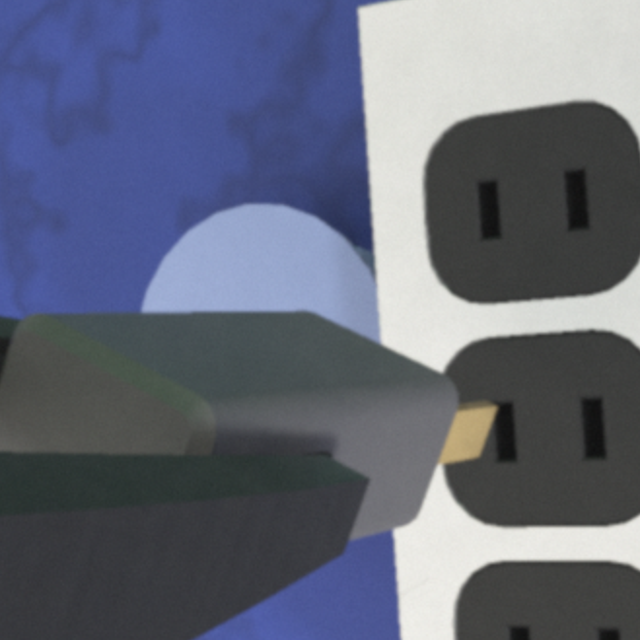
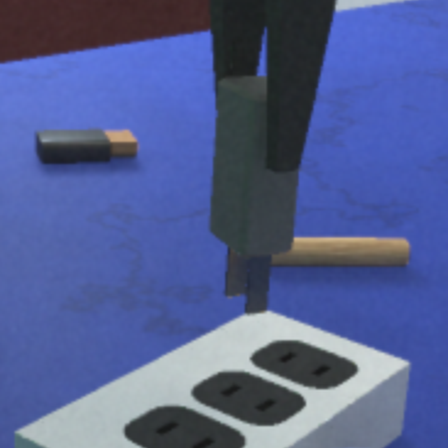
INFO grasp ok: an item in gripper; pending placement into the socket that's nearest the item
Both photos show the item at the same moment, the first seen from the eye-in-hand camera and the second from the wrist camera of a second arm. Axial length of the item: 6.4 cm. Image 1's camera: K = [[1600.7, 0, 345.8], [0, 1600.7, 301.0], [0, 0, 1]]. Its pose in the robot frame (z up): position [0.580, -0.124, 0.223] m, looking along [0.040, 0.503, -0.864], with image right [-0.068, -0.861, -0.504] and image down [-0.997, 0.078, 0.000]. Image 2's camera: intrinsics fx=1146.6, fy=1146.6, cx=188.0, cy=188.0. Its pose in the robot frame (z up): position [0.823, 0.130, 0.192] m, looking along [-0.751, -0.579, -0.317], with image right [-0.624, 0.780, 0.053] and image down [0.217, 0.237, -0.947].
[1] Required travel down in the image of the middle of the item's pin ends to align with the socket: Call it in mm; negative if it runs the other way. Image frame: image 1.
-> 4.9
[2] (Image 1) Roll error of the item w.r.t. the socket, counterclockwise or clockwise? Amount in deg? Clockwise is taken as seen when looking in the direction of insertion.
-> 26° clockwise
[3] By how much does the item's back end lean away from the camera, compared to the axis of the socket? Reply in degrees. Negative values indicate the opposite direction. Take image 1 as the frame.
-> 0
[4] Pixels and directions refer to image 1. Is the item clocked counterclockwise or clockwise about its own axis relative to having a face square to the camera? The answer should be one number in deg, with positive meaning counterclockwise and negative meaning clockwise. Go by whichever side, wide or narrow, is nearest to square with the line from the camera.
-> -30
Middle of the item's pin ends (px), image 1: (437, 406)
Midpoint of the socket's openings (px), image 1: (546, 429)
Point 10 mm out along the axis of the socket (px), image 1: (515, 435)
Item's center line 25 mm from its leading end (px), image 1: (326, 420)
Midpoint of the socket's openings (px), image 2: (248, 396)
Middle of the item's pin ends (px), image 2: (245, 304)
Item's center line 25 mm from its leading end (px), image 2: (251, 222)
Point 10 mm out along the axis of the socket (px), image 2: (250, 366)
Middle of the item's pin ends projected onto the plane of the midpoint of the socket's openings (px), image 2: (237, 402)
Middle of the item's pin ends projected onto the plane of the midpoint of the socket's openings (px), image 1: (545, 392)
